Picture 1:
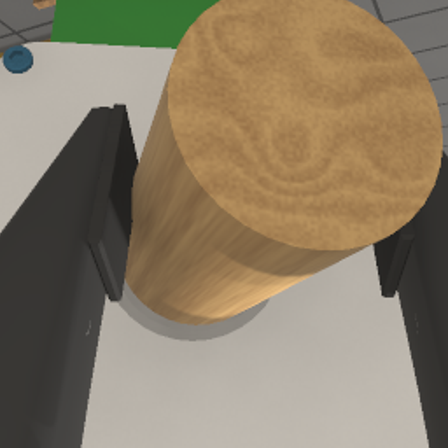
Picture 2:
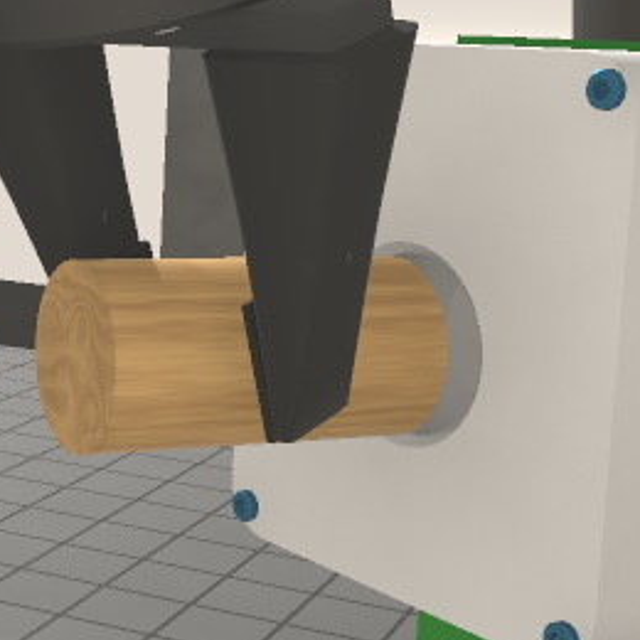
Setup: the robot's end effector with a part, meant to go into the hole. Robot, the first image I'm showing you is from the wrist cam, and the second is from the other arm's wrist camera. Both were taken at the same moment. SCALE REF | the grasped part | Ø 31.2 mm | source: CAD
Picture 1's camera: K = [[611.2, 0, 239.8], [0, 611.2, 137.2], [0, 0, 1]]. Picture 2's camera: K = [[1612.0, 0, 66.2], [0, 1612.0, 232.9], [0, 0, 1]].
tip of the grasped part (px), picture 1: (197, 242)
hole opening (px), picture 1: (194, 245)
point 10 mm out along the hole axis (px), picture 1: (197, 231)
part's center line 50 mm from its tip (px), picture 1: (279, 145)
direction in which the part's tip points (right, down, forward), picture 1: [-0.26, 0.39, 0.88]
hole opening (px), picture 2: (404, 344)
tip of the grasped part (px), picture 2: (392, 345)
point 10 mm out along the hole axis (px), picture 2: (361, 349)
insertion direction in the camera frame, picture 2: [0.84, -0.04, 0.54]
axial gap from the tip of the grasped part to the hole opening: 2 mm
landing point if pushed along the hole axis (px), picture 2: (402, 344)
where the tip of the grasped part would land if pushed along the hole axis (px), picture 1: (196, 245)

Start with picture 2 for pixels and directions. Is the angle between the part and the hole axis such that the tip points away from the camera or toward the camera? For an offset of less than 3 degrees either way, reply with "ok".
toward

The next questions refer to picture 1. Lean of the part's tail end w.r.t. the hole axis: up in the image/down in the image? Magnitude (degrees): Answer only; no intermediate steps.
down, 1 degree

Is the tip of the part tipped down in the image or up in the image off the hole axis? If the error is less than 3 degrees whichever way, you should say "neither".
neither
